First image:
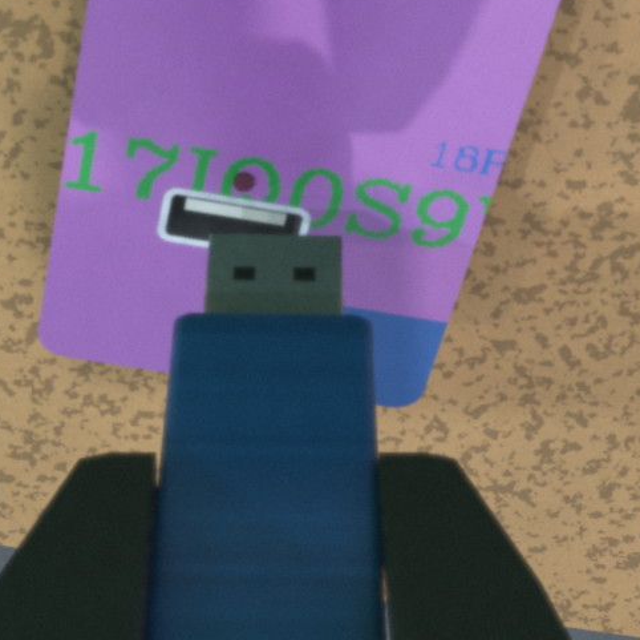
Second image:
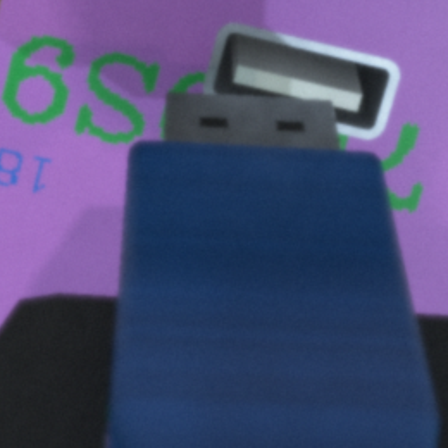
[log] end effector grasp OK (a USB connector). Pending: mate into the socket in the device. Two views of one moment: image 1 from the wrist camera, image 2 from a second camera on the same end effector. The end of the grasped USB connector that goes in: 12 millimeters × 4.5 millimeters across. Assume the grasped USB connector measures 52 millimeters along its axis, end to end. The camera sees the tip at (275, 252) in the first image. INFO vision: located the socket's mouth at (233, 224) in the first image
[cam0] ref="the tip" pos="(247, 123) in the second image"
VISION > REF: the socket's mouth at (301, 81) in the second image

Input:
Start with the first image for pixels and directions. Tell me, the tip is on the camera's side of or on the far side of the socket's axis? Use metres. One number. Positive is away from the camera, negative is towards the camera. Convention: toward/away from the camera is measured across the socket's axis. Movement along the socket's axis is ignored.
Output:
-0.0015
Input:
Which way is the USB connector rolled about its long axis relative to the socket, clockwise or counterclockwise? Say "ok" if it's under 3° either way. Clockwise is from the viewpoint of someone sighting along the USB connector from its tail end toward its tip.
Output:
Counterclockwise
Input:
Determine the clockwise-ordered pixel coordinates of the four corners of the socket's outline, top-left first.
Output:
(172, 192), (303, 214), (293, 255), (164, 234)
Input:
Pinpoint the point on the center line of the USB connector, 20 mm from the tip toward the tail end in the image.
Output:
(271, 409)
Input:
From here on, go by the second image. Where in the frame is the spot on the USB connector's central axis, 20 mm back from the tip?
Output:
(256, 243)
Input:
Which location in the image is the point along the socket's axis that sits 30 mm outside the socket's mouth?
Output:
(326, 257)
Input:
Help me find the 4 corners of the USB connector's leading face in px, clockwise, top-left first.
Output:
(166, 90), (333, 98), (328, 157), (162, 148)
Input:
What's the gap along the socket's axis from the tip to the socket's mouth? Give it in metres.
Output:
0.0056 m
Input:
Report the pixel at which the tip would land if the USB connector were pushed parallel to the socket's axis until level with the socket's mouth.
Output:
(245, 95)
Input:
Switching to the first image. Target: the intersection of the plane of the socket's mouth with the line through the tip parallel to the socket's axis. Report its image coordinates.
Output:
(276, 213)
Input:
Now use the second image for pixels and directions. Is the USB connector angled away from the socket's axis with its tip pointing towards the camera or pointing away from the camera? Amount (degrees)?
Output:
0°
